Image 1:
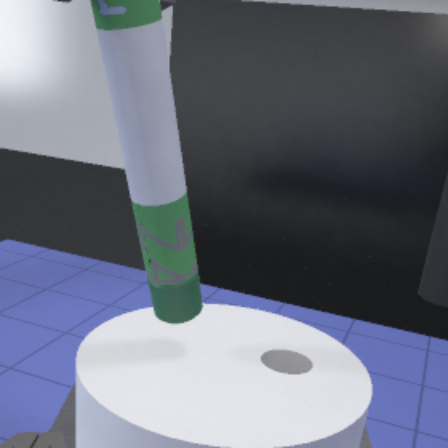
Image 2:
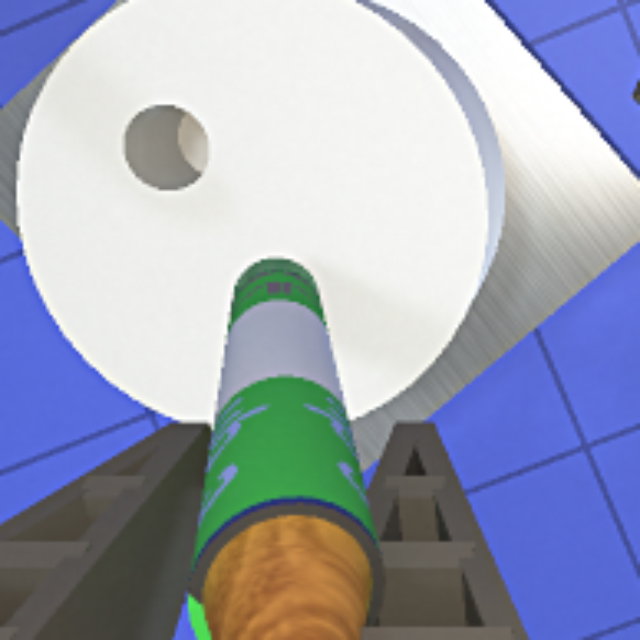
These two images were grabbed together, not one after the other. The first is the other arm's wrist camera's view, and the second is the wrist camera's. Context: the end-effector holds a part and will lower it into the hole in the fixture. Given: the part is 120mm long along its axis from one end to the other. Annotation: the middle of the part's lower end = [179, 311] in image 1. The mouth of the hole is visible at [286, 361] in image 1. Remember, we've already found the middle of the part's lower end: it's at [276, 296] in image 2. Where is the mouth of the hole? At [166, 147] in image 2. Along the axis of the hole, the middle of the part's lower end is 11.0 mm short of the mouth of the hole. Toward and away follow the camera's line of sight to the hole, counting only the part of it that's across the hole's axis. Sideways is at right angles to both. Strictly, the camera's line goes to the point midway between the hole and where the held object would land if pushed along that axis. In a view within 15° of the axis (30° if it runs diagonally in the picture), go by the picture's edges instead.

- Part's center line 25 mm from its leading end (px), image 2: [277, 336]
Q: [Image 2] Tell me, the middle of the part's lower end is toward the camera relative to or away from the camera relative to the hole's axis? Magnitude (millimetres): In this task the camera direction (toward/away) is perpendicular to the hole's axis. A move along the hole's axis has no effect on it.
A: 10 mm toward
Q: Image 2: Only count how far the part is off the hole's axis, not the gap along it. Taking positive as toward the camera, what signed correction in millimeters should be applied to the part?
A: -10 mm
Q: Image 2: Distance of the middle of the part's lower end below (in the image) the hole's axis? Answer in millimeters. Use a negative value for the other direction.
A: +27
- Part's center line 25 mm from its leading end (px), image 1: [163, 222]
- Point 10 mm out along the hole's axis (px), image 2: [139, 153]
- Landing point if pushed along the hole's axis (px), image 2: [296, 281]
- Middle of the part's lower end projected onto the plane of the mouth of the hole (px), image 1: [176, 350]
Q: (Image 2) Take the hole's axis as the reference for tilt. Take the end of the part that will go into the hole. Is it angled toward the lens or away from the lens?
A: Away from the lens
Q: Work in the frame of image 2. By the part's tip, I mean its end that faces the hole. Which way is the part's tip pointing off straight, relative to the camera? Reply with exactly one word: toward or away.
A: away
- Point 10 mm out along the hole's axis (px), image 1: [292, 326]
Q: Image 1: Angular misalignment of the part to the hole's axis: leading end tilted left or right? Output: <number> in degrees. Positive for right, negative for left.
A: +10
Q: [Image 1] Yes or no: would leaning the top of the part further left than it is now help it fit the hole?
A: no
